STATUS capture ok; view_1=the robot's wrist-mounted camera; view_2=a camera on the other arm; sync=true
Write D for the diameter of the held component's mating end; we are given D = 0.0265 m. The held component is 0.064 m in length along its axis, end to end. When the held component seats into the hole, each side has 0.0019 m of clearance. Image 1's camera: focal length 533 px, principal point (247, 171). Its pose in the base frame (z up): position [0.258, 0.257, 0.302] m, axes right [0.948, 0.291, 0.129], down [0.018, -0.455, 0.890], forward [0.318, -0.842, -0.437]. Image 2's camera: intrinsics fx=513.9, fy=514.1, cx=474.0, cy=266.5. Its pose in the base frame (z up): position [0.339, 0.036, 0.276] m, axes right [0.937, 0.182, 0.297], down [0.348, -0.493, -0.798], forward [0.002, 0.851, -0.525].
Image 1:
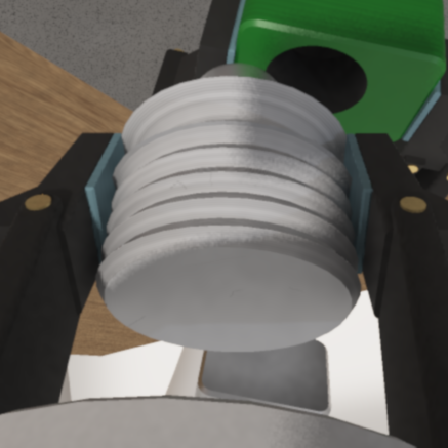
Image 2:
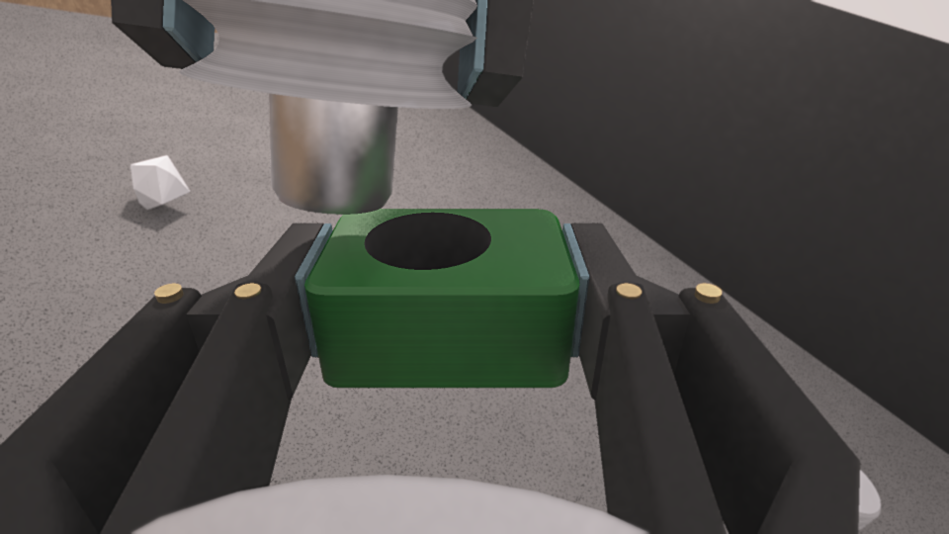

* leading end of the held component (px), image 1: (237, 95)
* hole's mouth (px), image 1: (314, 83)
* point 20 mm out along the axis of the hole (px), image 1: (307, 138)
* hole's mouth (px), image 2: (428, 238)
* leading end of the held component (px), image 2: (333, 198)
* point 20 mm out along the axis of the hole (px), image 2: (424, 156)
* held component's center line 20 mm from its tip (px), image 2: (335, 108)
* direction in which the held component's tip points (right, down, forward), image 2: [-0.13, 0.92, 0.37]
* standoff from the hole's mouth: 10.2 mm
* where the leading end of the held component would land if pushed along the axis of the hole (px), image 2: (339, 238)
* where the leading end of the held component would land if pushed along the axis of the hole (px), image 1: (243, 68)
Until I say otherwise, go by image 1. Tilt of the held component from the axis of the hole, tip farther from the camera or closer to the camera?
farther
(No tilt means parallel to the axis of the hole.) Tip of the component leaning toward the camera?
No
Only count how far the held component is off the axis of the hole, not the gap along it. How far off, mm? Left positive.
21.3 mm
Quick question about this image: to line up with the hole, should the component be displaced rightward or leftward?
It should be displaced rightward.
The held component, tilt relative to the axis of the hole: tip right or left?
left
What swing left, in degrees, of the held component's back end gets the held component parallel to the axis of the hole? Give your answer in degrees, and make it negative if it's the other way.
+8
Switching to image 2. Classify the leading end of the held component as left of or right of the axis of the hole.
left
